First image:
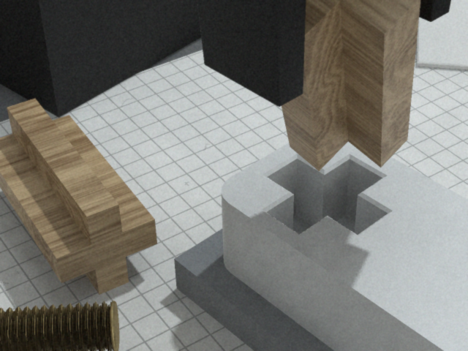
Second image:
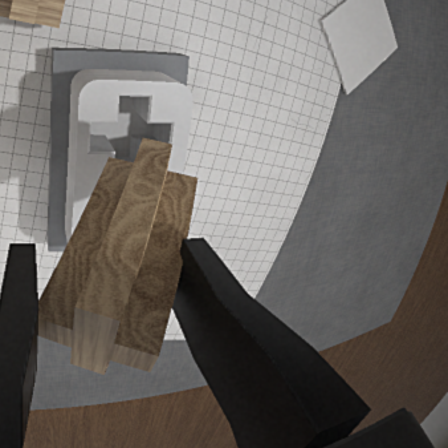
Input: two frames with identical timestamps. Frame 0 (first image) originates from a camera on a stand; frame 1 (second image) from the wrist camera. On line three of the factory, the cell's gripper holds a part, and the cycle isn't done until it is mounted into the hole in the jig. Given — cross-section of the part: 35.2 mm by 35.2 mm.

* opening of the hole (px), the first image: (325, 192)
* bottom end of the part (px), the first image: (346, 115)
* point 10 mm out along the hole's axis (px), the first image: (327, 166)
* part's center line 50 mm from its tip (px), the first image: (341, 24)
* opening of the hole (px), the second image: (131, 137)
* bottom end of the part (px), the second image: (151, 178)
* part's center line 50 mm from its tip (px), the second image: (116, 281)
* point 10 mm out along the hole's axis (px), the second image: (137, 145)
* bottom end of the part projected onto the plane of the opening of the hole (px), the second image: (131, 149)
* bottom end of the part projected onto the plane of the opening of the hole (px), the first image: (340, 200)
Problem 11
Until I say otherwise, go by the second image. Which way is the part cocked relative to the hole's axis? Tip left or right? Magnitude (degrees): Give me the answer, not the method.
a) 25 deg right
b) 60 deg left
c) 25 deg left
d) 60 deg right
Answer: a
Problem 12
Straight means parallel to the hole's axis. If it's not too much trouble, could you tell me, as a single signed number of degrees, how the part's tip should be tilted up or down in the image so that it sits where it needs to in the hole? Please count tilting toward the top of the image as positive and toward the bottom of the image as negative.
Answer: -16°
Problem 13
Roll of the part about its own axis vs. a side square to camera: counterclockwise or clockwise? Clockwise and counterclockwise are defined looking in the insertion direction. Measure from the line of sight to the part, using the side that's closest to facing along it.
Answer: counterclockwise
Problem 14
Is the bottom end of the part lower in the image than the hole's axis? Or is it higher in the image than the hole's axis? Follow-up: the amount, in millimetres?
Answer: lower, 5.8 mm
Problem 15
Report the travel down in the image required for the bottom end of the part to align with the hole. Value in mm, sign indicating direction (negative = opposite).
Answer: -5.8
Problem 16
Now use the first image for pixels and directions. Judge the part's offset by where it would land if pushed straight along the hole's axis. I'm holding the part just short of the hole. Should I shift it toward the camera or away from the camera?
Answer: I should shift it away from the camera.
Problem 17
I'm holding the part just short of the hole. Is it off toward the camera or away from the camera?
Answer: It's off toward the camera.
